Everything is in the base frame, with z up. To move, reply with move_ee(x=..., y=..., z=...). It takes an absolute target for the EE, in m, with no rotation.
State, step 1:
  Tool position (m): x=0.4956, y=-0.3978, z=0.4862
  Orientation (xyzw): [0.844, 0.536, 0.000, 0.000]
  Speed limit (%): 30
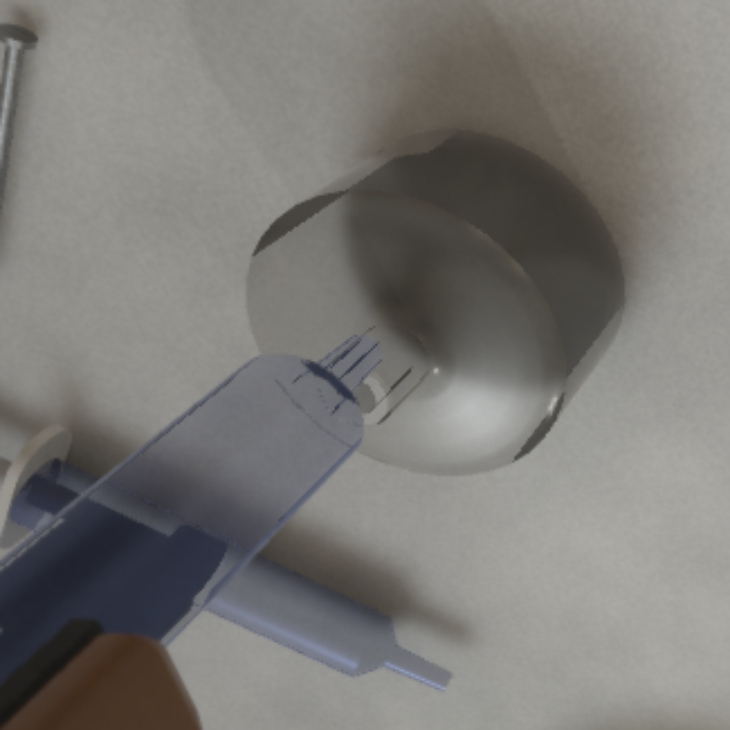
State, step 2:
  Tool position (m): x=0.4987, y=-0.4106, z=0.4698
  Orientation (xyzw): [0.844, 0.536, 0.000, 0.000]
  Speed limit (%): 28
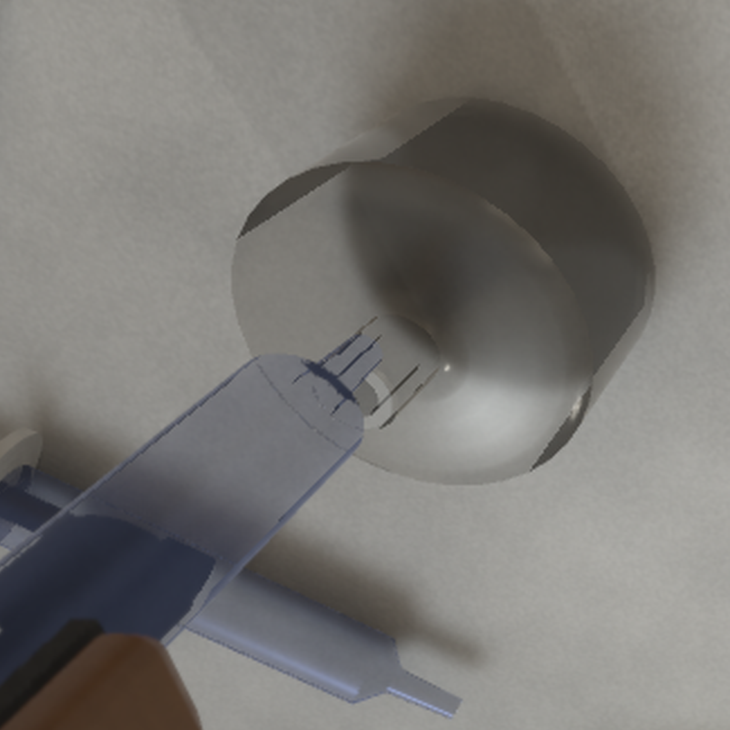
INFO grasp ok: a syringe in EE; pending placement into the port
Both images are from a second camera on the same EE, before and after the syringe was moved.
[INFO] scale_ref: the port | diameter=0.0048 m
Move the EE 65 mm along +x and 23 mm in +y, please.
move_ee(x=0.5637, y=-0.3876, z=0.4698)
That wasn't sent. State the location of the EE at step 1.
x=0.4956, y=-0.3978, z=0.4862
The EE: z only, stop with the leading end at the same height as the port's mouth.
move_ee(x=0.4987, y=-0.4106, z=0.4684)
